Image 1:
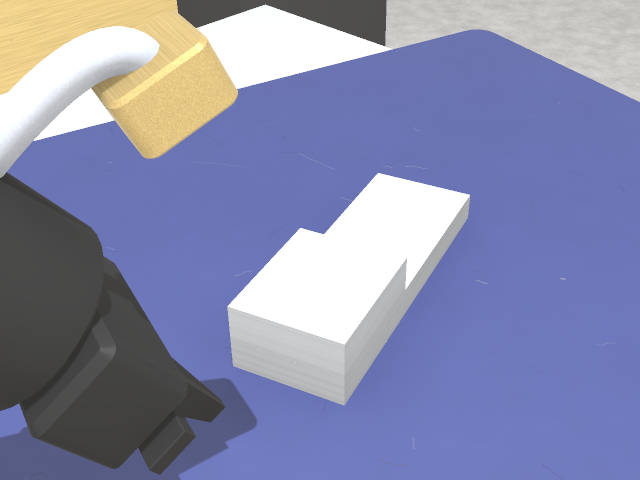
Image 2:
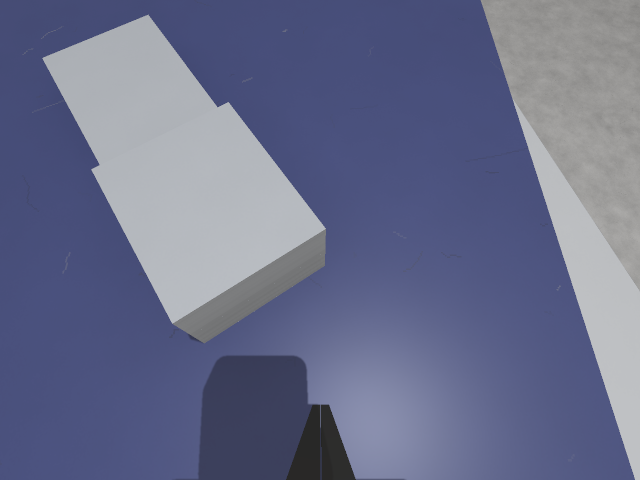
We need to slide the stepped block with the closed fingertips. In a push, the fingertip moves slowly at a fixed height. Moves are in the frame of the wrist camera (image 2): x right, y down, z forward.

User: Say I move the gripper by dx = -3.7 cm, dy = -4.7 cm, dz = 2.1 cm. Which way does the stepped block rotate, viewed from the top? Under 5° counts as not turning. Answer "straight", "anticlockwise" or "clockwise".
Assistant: straight
